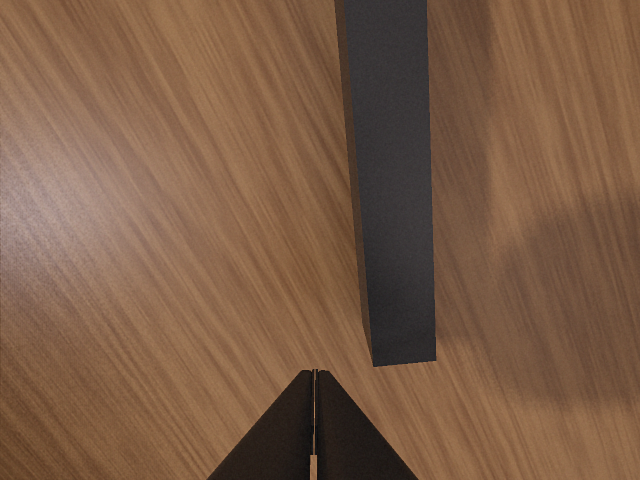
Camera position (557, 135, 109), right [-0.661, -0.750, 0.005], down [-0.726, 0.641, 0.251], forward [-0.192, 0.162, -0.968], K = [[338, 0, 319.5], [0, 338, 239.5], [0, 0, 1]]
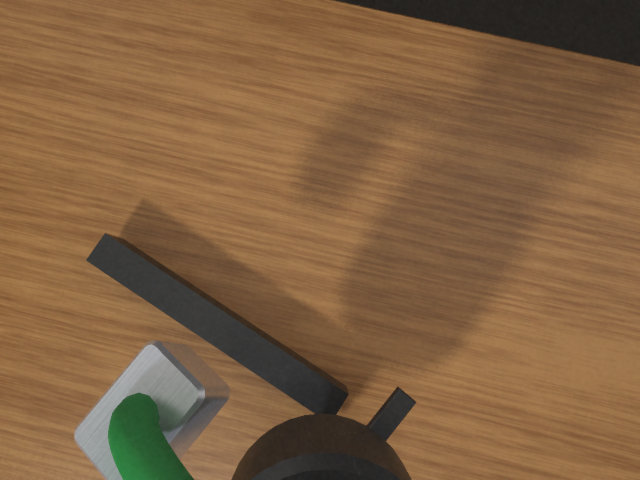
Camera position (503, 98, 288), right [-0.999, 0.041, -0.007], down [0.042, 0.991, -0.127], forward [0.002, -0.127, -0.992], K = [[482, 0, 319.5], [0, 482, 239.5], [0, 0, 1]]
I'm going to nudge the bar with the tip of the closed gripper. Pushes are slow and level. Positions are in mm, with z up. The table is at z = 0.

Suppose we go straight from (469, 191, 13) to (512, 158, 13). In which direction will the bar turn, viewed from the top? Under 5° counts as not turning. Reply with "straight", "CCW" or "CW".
straight
